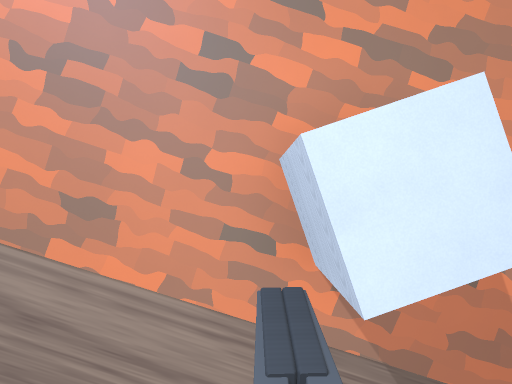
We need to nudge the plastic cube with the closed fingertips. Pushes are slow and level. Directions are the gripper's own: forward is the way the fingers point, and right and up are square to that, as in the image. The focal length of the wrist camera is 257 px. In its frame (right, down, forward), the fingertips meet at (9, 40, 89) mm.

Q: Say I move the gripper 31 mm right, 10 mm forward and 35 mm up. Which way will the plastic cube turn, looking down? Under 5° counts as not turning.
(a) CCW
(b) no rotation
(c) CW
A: c

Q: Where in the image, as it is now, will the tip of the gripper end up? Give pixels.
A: (368, 202)

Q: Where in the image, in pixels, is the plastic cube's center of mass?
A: (376, 194)
